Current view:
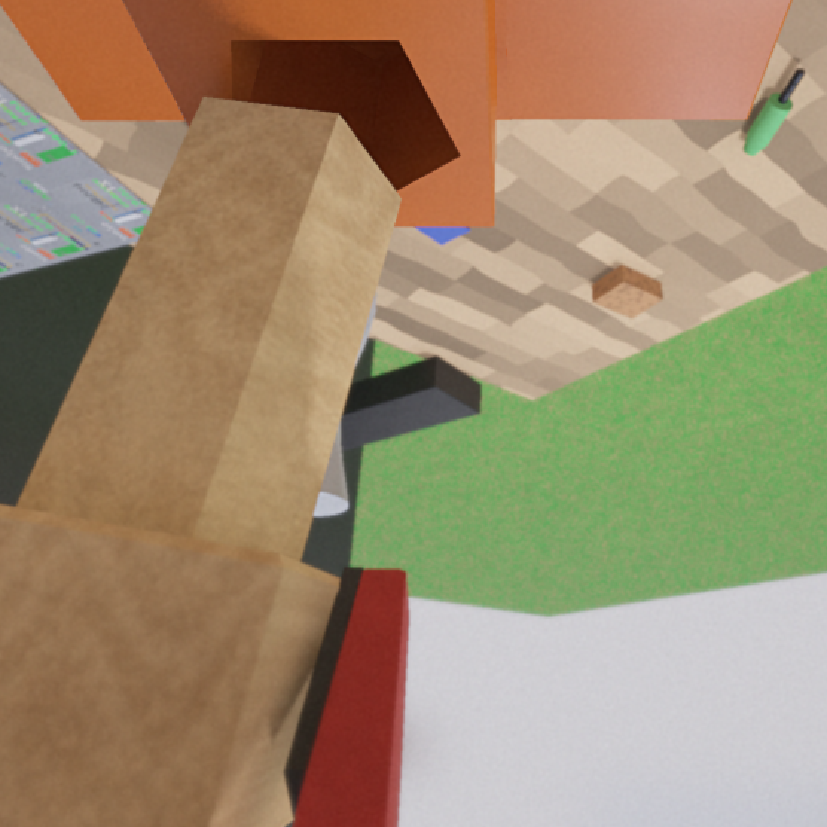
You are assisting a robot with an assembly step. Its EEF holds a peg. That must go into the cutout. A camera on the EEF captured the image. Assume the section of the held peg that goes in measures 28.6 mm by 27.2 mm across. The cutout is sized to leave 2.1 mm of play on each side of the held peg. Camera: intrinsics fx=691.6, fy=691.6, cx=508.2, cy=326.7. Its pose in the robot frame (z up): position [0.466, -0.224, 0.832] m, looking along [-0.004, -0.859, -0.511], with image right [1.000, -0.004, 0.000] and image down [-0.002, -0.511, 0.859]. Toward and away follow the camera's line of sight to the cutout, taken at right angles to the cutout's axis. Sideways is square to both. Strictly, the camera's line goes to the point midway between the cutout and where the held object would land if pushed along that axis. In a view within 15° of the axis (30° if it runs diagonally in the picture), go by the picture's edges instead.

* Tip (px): (298, 166)
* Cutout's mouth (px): (339, 128)
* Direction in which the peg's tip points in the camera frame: [0.16, -0.90, 0.41]
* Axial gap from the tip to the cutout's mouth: 4.3 mm
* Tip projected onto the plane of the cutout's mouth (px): (302, 144)
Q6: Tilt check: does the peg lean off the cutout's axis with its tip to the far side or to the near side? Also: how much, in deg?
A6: Near side, 9°
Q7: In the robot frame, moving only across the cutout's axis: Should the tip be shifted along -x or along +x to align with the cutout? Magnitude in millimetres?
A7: +x, 6.0 mm
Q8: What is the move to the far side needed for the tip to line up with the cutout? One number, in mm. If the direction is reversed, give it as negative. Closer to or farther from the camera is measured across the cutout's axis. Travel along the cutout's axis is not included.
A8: -5.0
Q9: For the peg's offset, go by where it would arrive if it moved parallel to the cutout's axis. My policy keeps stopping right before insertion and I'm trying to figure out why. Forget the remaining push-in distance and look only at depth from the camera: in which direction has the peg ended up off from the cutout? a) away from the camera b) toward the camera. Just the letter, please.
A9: a
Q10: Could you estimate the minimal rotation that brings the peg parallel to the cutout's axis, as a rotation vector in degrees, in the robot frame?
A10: [-6, 9, 0]
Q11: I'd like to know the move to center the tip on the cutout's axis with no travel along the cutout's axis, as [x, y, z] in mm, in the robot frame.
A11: [6.0, 3.1, 0.0]
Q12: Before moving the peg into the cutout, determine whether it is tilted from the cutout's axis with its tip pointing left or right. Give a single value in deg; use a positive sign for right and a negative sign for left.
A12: 7
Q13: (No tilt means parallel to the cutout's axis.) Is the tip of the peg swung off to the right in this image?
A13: Yes.
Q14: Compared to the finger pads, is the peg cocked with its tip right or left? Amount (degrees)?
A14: Right, 9°
